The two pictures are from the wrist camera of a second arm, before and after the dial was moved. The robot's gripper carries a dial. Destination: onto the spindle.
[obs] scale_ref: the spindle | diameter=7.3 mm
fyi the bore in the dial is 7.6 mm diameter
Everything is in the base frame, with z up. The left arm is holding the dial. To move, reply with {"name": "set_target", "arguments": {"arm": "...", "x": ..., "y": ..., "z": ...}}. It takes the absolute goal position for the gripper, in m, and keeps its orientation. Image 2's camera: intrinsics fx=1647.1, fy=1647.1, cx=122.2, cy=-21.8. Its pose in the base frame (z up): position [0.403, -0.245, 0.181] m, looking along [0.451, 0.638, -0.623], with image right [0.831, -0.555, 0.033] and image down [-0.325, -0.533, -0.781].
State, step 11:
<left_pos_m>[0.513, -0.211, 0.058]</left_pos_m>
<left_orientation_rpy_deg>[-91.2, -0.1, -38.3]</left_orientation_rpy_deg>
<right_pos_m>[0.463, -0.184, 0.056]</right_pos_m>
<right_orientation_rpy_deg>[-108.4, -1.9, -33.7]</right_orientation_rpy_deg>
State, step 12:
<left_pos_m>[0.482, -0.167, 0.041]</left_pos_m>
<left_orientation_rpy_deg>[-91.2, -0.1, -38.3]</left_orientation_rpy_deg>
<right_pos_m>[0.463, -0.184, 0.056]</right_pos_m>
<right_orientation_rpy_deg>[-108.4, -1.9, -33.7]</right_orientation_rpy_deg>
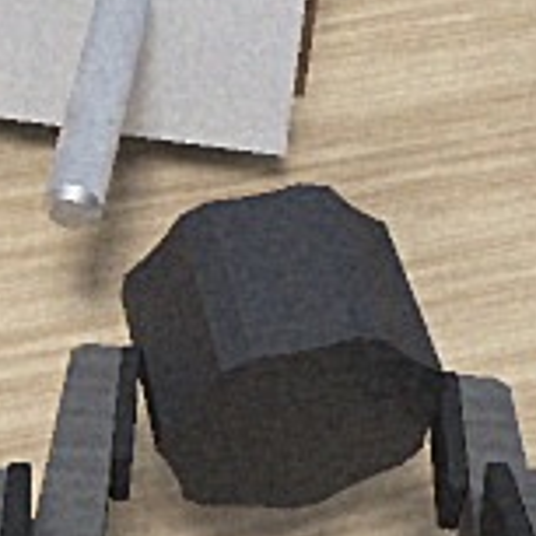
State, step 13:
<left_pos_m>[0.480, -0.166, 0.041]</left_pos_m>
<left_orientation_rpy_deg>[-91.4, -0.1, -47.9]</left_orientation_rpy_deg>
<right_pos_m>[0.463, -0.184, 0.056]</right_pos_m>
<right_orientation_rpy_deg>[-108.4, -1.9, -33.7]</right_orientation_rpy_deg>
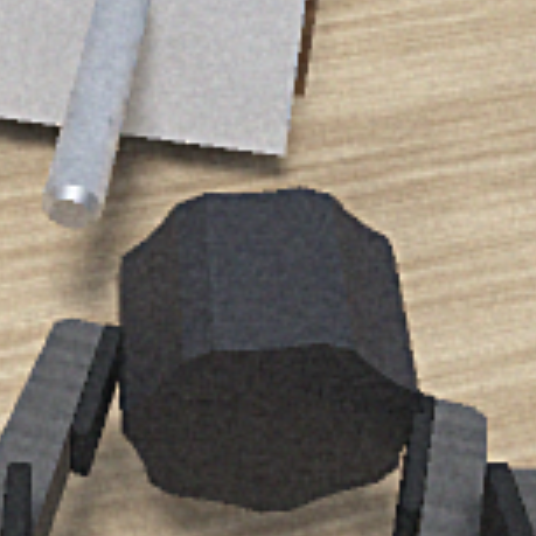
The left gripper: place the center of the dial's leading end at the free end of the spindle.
{"name": "set_target", "arguments": {"arm": "left", "x": 0.469, "y": -0.144, "z": 0.037}}
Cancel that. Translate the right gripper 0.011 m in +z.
{"name": "set_target", "arguments": {"arm": "right", "x": 0.463, "y": -0.184, "z": 0.067}}
